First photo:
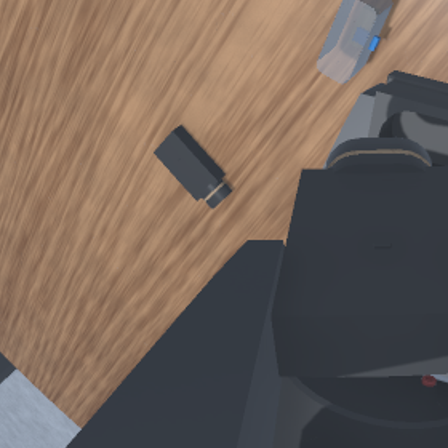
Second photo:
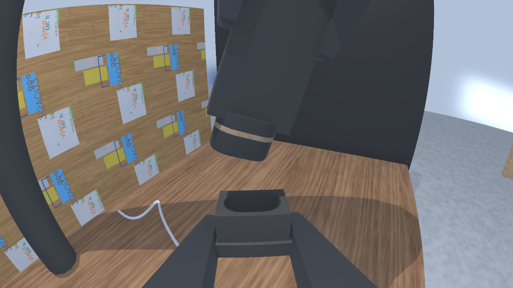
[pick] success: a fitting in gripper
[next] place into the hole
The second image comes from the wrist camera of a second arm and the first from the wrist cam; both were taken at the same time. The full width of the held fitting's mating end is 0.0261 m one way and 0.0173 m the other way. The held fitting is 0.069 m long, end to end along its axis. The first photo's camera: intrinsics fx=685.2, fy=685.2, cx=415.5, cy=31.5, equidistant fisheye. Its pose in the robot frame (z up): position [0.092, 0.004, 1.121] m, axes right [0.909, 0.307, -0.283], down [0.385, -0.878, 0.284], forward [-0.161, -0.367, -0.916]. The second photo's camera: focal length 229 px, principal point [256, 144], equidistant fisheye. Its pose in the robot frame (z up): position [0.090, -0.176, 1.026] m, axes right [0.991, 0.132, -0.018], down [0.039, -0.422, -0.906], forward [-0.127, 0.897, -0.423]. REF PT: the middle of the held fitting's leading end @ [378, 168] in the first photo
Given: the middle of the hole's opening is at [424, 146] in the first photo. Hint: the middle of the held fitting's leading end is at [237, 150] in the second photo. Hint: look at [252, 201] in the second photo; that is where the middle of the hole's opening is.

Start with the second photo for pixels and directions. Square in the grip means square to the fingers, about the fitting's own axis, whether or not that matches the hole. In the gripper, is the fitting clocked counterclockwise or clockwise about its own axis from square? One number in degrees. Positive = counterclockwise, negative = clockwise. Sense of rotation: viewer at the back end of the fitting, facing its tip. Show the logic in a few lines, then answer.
Across its tip, its midline runs from [210, 144] to [263, 156]
Square in the fingers, that would run from [210, 144] to [263, 156]
So it's rolled about 0°
Final answer: 0
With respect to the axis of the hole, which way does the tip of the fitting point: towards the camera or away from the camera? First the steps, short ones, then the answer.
If it were straight, the fitting would be seen about 73° from end-on
It's seen about 71° from end-on
Its back end leans 73 - 71 = 2° towards the camera, so its tip points away from the camera
Final answer: Away
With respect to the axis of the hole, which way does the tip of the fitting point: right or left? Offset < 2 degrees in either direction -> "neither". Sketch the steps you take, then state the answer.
Tip at [237, 150]
50 mm back along its center line: [274, 38]
If it were straight, that would be at [235, 33]
The difference has a component of 39.1 px right
At about 2.46 px/mm, that's 39.1 / 2.46 = 15.9 mm
Its back end leans asin(15.9 / 50) = 19° that way, so its tip points left
Final answer: Left
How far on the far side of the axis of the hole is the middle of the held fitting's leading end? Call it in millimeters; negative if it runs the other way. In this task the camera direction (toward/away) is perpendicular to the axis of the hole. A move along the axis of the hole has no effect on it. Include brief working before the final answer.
The second photo: tip at [237, 150], hole at [252, 201]
The first photo: tip at [378, 168], hole at [424, 146]
Let g be the gap along the axis, d the offset away from the second photo's camera, and s the offset to the right in the second photo
s ≈ -5.6 mm
In the second photo it looks 22.1 mm out along the axis: 0.87 g + 0.5 d + 0.01 s = 22.1
In the first photo it looks 11.2 mm out along the axis: 0.37 g - 0.83 d - 0.42 s = 11.2
Solving: g = 25.1 mm, d = 0.6 mm
Final answer: +0.6
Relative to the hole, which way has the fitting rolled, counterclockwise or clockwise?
Counterclockwise
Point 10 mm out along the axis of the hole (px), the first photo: [415, 157]
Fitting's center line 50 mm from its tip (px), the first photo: [383, 281]
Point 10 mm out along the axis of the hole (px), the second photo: [251, 182]
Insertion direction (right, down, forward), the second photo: [0.01, 0.96, 0.27]
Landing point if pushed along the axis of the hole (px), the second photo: [240, 201]
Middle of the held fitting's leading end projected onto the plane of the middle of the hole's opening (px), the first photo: [405, 140]
